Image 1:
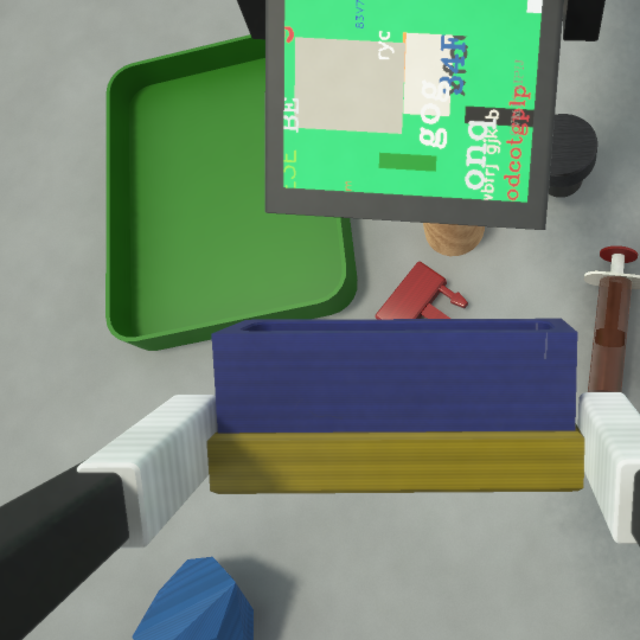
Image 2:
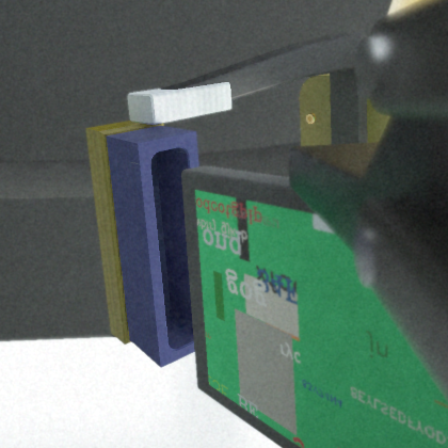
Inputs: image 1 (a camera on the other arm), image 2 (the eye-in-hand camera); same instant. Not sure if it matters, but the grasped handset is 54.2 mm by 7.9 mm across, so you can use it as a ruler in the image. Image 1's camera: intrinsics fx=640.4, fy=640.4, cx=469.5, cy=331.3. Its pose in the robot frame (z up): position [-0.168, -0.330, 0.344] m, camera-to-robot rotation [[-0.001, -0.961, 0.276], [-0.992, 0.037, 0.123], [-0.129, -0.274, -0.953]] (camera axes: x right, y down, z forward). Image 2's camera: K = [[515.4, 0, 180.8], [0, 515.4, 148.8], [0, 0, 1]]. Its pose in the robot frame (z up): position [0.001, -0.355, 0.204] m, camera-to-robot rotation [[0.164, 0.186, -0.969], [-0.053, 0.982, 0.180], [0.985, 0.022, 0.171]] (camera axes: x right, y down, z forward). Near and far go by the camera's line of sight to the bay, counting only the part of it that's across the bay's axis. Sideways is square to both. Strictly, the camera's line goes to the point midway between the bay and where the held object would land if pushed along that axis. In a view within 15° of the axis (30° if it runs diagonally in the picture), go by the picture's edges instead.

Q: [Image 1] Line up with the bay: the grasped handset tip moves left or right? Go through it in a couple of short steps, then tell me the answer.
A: Leading end at (406, 221), bay at (400, 325)
Gap along the axis ≈ 19.8 mm
Pushed straight in, it lands at (408, 321)
Its miss has a component of 8.2 px right
Scale that way ≈ 5.12 px/mm
Offset = 8.2 / 5.12 = 1.6 mm
So: Left
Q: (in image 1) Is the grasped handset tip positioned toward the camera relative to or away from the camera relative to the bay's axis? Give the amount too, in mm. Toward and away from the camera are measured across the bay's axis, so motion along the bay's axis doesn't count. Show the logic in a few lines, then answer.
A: Image 1: leading end at (406, 221), bay at (400, 325)
Image 2: leading end at (202, 278), bay at (178, 251)
Let g be the gap along the axis, d the offset away from image 1's camera, and s the offset to the right in image 1
s ≈ 1.6 mm
In image 1 it looks 20.5 mm out along the axis: 0.99 g + 0.14 d = 20.5
In image 2 it looks 3.1 mm across the axis (down is positive): 0.7 d - 0.72 s = 3.1
Solving: g = 19.8 mm, d = 6.1 mm
So: Away, 6.1 mm
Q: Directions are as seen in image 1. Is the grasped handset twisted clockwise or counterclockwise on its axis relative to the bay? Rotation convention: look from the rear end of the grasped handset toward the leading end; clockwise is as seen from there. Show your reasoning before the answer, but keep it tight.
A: Across its leading end, its midline runs from (270, 212) to (544, 229)
Matched to the bay, that would run from (267, 212) to (543, 229)
So it's rolled about 3° clockwise
So: Clockwise
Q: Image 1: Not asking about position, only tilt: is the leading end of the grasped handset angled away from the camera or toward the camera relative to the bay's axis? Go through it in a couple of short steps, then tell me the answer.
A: If it were straight, the grasped handset would be seen about 91° from end-on
It's seen about 89° from end-on
Its rear end leans 91 - 89 = 2° toward the camera, so its leading end points away from the camera
So: Away
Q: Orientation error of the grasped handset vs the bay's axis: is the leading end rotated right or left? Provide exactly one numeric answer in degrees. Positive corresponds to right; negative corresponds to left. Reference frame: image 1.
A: -3
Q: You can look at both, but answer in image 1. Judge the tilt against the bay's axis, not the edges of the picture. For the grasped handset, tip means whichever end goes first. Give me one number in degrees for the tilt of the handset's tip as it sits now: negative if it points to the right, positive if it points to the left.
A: +3°
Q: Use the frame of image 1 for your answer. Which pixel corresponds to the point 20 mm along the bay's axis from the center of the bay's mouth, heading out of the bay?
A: (398, 219)
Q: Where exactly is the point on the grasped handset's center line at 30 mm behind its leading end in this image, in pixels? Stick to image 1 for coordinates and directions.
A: (413, 59)
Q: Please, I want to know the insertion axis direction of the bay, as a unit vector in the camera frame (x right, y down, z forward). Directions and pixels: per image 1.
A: [0.00, 0.99, 0.15]
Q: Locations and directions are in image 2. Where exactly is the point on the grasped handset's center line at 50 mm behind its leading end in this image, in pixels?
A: (393, 360)
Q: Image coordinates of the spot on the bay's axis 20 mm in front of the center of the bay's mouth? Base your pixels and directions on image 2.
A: (223, 274)
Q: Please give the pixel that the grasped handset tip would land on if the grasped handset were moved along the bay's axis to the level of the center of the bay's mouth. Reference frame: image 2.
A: (158, 254)
